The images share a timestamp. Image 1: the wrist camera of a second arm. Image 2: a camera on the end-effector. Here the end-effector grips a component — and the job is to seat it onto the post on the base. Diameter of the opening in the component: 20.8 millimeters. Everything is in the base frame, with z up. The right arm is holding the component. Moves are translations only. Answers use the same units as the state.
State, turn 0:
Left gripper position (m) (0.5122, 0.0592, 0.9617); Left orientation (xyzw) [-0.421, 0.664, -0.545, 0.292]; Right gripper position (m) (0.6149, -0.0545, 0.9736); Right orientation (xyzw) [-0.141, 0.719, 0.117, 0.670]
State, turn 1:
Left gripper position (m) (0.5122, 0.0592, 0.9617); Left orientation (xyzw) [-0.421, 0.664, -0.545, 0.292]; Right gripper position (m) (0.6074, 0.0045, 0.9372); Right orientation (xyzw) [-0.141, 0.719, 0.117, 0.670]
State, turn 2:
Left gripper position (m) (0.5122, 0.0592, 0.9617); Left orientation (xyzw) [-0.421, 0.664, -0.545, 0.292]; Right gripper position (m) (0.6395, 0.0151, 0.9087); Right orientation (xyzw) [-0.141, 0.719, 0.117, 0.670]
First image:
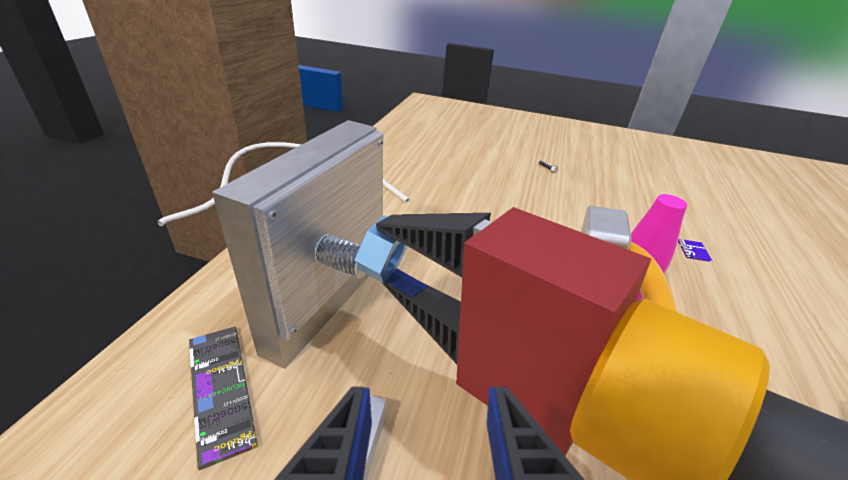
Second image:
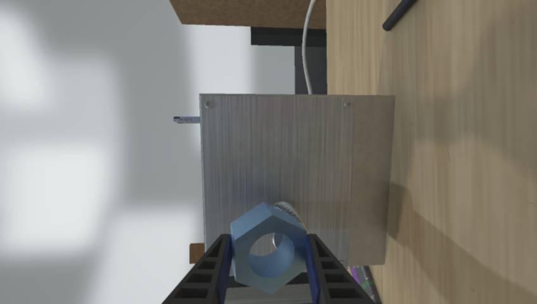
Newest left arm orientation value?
[-0.421, 0.664, -0.545, 0.292]
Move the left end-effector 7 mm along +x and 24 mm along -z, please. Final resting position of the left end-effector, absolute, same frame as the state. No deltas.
(0.5192, 0.0592, 0.9377)
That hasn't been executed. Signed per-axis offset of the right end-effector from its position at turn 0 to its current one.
(0.0246, 0.0696, -0.0649)
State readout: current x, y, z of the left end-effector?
(0.5122, 0.0592, 0.9617)
